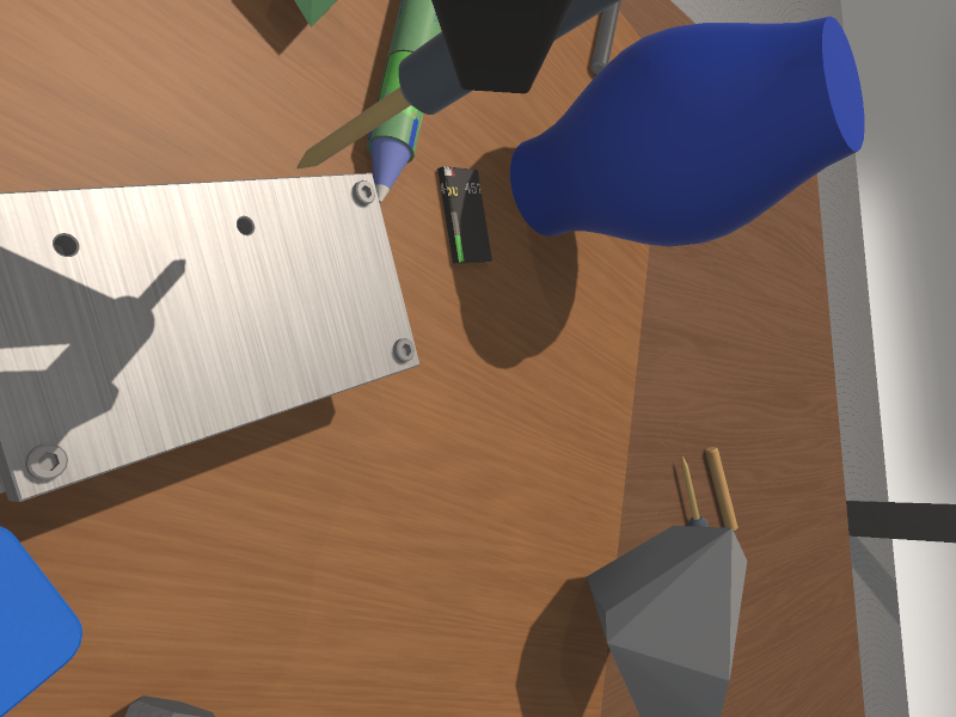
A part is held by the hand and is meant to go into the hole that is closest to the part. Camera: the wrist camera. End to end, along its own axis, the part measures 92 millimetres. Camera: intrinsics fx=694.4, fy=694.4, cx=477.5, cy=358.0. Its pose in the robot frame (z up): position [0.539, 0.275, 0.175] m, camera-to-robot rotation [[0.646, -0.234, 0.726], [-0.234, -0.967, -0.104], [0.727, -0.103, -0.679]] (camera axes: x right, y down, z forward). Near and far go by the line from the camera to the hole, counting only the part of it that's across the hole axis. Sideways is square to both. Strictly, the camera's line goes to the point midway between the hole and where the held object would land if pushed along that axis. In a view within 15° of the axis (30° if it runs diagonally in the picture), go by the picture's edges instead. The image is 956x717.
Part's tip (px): (297, 167)
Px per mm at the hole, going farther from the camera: 3.7
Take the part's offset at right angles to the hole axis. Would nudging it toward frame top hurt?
Yes
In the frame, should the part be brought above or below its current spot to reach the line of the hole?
Below
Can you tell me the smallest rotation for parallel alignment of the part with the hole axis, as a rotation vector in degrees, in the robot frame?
[5, -3, 0]
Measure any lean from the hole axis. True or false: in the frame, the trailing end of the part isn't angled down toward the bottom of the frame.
True
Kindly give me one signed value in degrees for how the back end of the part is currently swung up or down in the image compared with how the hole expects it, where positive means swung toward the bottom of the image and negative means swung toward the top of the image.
-4°
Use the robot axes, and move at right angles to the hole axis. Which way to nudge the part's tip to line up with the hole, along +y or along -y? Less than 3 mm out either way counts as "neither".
-y
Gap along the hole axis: 29.1 mm
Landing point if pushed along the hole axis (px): (226, 205)
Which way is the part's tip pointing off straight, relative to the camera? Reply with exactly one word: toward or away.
toward
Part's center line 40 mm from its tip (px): (439, 73)
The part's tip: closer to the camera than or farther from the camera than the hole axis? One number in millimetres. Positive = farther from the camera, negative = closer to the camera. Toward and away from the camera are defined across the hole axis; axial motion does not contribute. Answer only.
-1.6
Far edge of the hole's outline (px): (252, 222)
